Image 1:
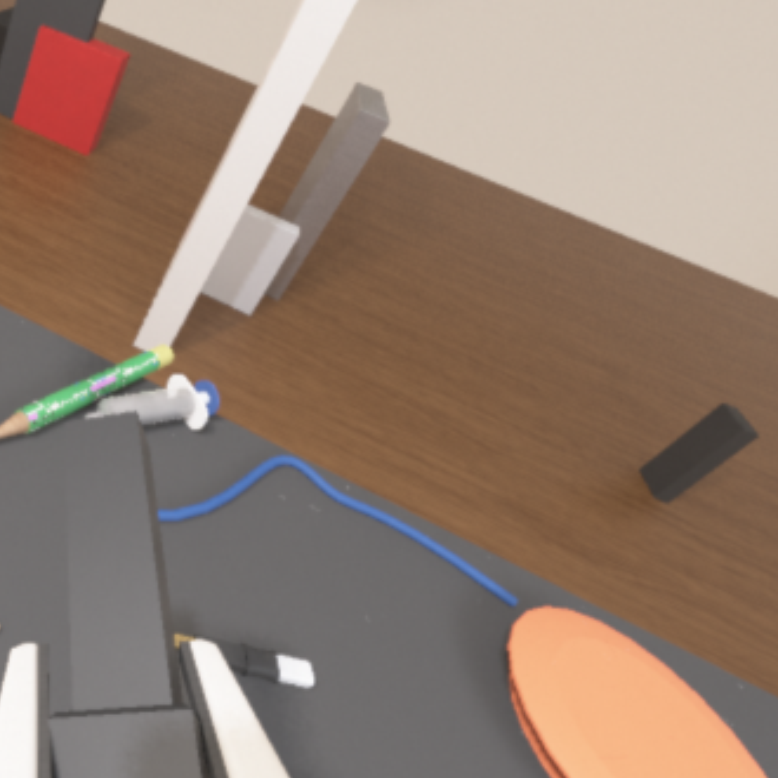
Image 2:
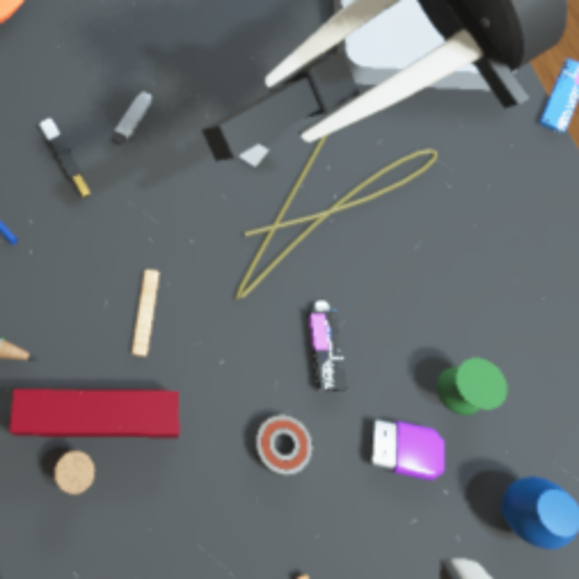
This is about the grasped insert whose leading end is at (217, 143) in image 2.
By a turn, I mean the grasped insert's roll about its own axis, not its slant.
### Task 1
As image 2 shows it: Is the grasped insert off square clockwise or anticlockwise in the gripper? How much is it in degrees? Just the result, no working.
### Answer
clockwise, 16°
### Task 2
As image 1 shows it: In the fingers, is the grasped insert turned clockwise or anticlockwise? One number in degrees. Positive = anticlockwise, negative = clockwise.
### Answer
16
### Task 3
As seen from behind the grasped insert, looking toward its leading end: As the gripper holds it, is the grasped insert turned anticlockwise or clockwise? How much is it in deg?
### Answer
anticlockwise, 16°
